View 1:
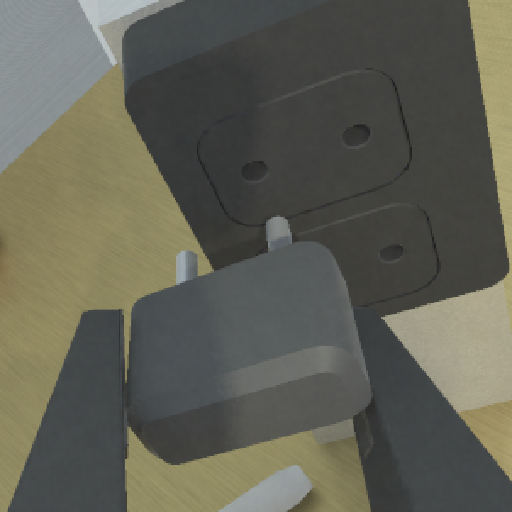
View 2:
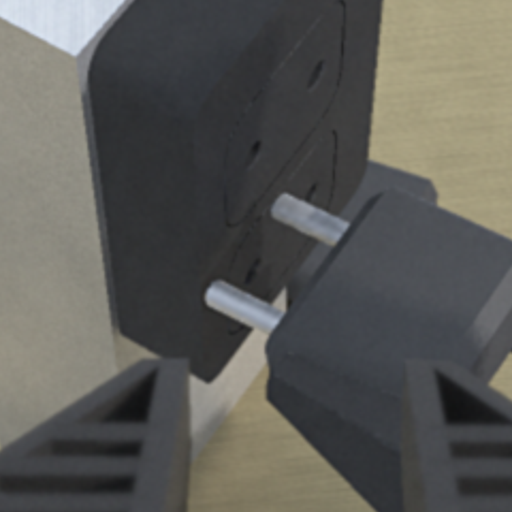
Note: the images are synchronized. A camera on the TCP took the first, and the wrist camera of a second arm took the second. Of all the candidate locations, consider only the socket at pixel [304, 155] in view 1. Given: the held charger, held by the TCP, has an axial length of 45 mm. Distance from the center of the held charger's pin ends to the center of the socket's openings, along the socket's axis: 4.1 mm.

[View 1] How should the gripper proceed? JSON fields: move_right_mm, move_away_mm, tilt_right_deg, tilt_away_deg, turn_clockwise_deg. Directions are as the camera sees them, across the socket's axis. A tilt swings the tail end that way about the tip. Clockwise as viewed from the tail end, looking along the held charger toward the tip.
{"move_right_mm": 16.8, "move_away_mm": -13.6, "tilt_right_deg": 3, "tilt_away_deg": 7, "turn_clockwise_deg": 4}
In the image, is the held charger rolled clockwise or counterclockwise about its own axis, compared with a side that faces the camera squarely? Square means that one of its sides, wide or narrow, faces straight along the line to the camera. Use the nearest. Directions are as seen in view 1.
Counterclockwise
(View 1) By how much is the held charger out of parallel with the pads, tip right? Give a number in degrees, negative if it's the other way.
5
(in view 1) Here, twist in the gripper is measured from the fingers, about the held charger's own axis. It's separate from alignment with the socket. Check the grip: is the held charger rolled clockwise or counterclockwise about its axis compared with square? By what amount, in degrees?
Counterclockwise, 29°
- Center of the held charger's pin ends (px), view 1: (230, 240)
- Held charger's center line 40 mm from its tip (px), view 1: (243, 396)
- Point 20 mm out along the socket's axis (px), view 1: (326, 230)
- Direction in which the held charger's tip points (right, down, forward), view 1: [0.08, -0.65, 0.75]
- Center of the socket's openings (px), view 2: (285, 115)
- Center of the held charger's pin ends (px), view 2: (244, 247)
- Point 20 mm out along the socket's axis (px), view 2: (392, 171)
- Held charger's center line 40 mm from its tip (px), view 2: (458, 351)
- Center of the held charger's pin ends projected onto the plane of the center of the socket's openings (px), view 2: (223, 235)
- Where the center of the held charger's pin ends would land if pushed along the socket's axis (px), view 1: (228, 226)
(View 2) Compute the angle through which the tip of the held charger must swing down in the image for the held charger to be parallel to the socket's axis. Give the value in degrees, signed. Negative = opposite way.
-3
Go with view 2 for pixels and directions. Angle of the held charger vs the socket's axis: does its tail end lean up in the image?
Yes
